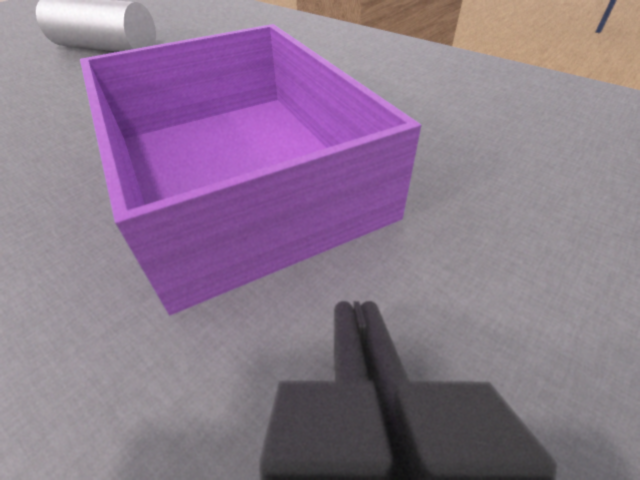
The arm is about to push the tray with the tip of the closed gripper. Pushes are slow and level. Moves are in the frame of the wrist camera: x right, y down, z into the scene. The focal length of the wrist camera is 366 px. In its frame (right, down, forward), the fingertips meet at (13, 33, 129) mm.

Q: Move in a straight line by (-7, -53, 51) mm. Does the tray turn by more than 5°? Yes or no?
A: Yes

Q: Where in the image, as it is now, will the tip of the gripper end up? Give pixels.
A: (330, 198)
